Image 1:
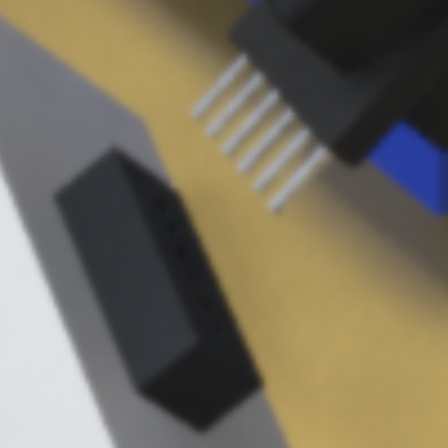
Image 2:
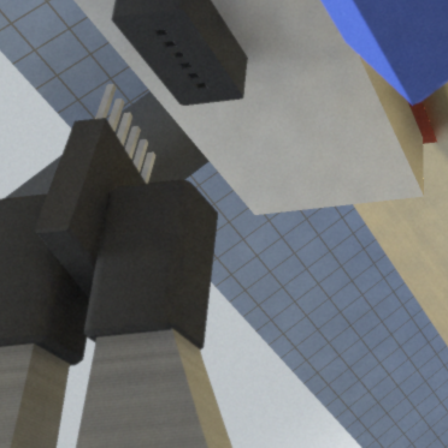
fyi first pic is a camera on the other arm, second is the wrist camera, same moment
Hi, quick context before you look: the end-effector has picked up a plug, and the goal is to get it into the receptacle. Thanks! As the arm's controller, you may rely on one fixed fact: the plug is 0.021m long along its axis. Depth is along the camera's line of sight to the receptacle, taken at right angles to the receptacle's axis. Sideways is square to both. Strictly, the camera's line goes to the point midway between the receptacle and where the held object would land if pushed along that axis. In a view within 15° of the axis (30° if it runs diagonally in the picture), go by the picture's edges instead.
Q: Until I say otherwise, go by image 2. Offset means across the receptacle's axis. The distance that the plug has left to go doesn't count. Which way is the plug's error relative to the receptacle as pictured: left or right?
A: Left

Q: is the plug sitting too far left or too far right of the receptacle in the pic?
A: too far left

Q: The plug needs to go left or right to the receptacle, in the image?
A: Right

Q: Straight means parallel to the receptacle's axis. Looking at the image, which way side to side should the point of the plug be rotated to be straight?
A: Left

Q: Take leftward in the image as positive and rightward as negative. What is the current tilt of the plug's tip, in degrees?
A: -6°

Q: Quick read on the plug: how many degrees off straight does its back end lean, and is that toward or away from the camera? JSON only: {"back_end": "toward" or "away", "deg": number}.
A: {"back_end": "toward", "deg": 10}

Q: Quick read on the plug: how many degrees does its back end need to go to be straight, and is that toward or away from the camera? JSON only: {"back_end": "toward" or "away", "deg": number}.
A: {"back_end": "away", "deg": 10}

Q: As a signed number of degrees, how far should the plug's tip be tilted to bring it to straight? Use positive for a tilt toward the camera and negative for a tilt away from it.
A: +10°
